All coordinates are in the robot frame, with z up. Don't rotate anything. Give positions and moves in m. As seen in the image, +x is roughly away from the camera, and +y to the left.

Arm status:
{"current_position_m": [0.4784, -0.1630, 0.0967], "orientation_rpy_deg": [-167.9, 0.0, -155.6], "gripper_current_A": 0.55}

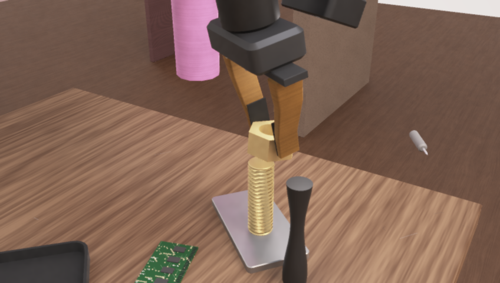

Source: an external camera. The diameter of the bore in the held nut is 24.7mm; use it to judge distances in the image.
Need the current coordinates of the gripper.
[0.4784, -0.1630, 0.0967]
